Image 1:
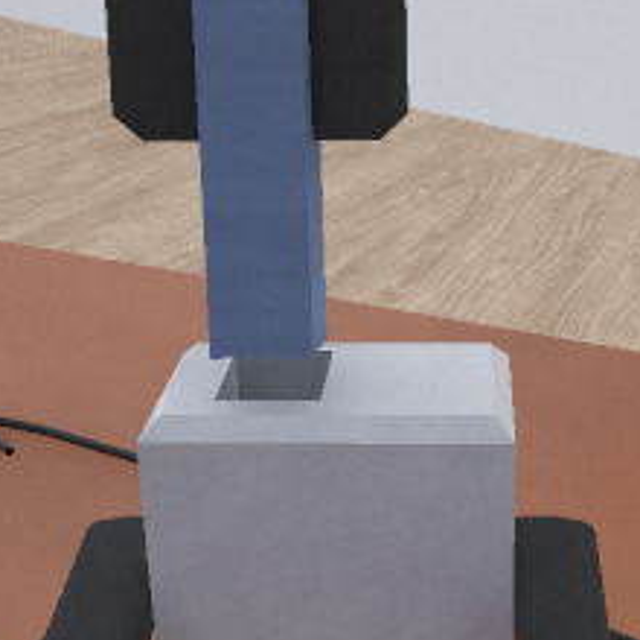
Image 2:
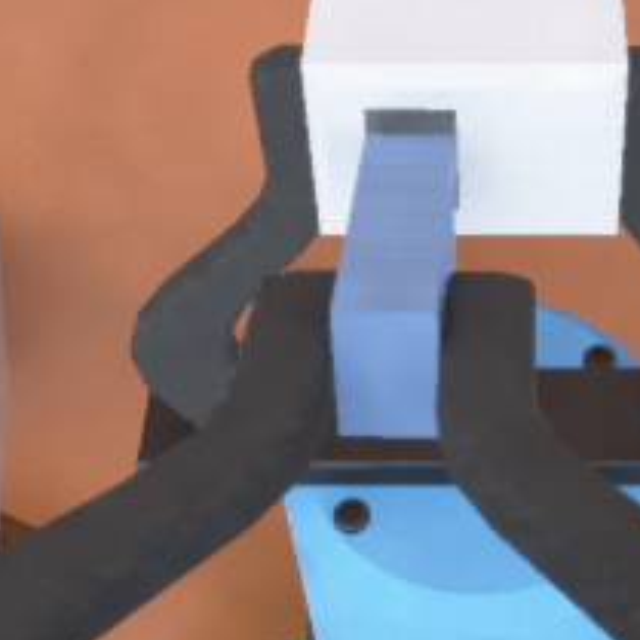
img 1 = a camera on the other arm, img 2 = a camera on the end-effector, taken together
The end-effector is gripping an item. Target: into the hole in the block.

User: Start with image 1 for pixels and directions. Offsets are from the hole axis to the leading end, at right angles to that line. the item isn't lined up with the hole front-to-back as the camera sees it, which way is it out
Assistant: forward, toward the camera
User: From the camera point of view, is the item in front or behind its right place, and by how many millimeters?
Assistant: In front, 1.5 mm
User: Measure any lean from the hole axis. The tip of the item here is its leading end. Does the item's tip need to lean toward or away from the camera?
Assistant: It needs to lean away from the camera.
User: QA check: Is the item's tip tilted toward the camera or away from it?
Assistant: The tip is tilted 12° toward the camera.
